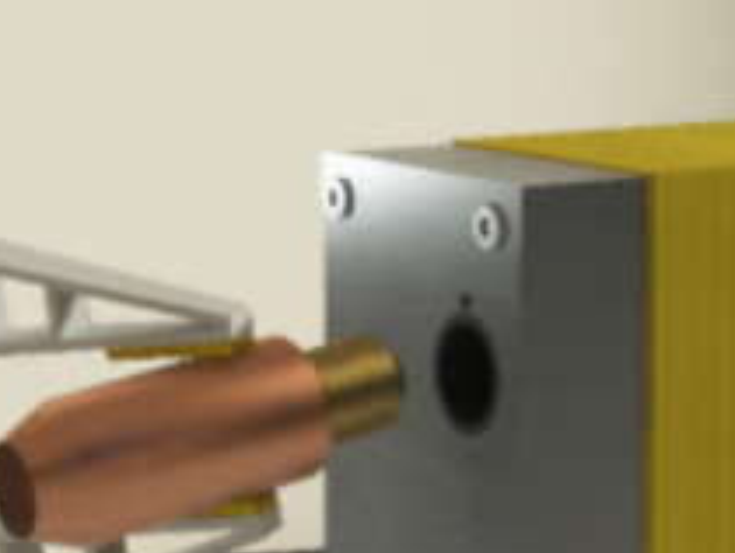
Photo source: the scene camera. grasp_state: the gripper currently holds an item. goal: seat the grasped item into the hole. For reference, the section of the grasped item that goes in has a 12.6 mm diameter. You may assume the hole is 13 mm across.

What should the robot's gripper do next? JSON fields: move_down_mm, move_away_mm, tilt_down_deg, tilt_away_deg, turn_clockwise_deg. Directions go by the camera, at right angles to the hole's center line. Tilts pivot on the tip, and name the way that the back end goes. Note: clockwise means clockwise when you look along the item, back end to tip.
{"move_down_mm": 0.7, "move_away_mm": -3.0, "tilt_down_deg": -9, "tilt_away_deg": 1, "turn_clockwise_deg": 0}
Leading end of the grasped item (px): (385, 377)
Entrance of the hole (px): (466, 374)
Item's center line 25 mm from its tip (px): (212, 430)
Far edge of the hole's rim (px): (439, 377)
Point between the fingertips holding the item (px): (257, 422)
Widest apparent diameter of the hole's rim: 103 px
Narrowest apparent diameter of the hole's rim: 54 px
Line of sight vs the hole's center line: 58.6°
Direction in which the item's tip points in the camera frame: [0.73, -0.17, 0.66]
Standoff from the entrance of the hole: 9.9 mm
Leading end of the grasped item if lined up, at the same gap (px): (398, 382)
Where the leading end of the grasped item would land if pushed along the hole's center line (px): (453, 370)
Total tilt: 8.9°
